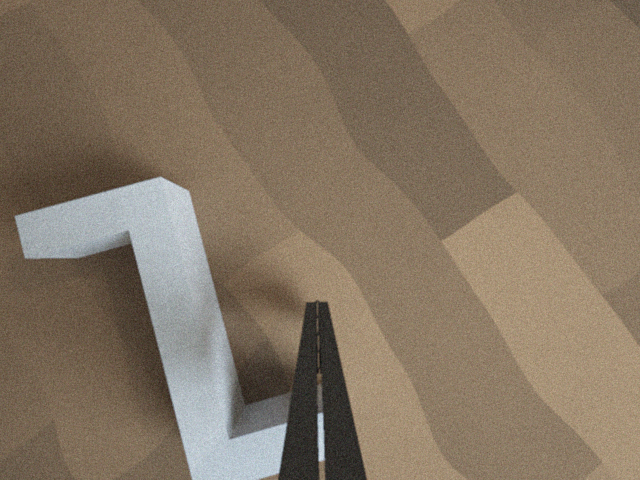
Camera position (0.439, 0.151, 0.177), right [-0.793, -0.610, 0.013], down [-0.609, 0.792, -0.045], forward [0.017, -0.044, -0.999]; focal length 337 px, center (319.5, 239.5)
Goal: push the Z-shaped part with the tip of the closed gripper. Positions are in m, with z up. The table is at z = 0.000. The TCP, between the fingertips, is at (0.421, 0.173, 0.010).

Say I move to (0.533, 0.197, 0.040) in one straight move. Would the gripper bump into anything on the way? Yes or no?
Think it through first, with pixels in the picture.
Path of the gripper's tip: (317, 314) to (61, 203)
Height above the table: 0.010 m to 0.040 m
After 0.053 m, a finger hits the Z-shaped part at (194, 311).
Answer: Yes
